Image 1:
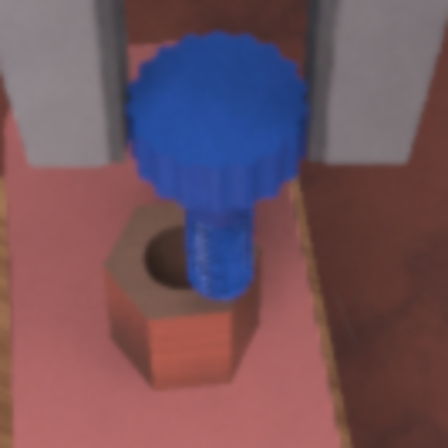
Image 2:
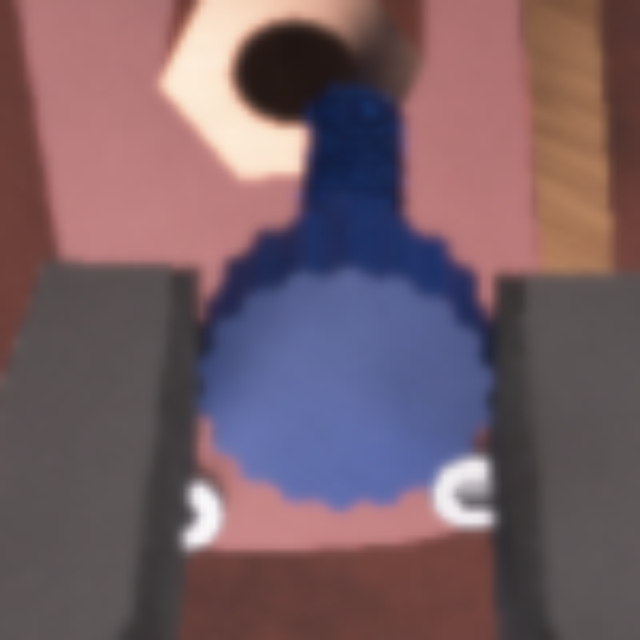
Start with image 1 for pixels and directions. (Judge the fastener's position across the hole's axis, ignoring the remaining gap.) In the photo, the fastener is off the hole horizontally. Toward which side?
The right side

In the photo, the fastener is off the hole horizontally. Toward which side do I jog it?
The left side

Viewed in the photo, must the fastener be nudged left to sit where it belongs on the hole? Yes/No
Yes

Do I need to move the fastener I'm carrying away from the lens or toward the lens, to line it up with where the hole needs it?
I need to move it away from the lens.
